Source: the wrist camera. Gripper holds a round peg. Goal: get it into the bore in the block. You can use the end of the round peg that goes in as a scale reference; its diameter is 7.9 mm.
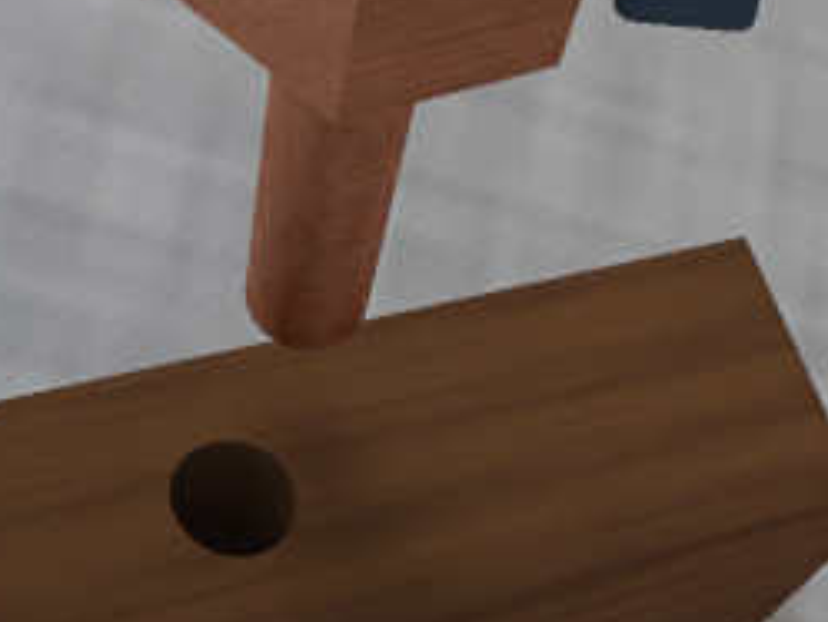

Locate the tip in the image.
(306, 294)

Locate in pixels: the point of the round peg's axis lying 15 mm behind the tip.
(328, 172)

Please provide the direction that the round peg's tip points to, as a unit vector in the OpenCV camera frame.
[-0.18, 0.27, 0.94]

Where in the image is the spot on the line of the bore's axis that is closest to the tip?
(269, 414)

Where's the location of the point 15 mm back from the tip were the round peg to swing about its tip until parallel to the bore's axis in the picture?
(361, 161)

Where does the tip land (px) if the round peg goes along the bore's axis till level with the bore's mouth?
(269, 384)

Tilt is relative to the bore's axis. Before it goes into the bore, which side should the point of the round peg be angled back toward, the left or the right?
It should be angled back toward the left.

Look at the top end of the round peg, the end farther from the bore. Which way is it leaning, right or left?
Left

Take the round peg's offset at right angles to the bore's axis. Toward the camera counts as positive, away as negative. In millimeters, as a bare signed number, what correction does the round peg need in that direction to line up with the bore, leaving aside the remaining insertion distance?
9.2

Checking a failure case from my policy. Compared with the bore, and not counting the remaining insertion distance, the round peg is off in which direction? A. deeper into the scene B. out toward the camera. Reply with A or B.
A

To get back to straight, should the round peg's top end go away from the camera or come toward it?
Away
